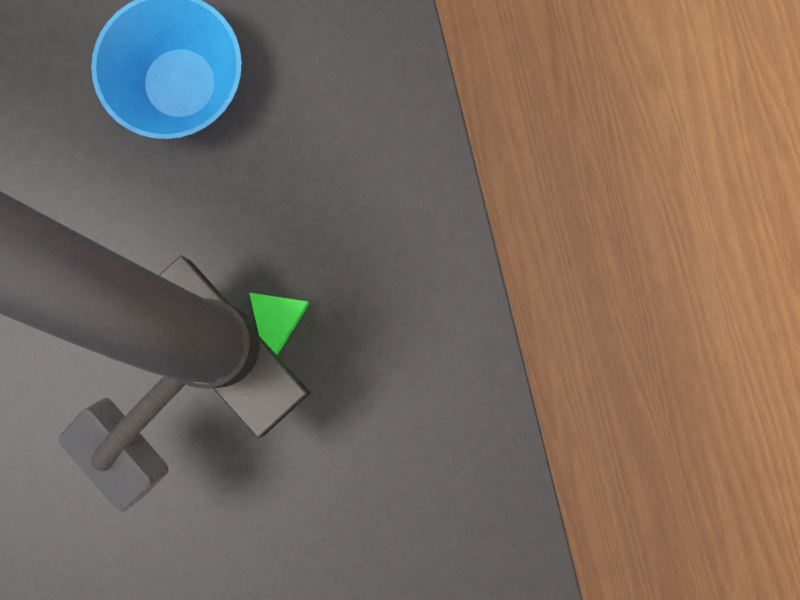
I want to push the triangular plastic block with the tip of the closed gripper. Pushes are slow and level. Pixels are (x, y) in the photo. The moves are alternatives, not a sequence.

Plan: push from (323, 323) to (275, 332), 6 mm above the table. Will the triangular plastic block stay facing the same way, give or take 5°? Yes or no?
No

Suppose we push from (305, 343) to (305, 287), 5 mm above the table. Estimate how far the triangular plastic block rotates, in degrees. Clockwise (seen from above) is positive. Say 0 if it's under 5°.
-24

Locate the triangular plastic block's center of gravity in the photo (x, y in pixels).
(275, 321)

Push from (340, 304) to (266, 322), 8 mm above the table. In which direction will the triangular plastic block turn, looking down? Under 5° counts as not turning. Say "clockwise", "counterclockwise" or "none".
counterclockwise

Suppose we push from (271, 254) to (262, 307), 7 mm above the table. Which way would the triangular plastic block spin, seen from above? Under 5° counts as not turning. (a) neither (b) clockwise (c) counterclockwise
c

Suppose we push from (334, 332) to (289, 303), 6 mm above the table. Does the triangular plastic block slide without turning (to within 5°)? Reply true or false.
false

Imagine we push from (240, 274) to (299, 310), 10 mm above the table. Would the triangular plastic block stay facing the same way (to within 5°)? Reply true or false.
false

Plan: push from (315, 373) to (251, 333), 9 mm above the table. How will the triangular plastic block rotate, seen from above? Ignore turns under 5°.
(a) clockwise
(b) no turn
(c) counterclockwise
a
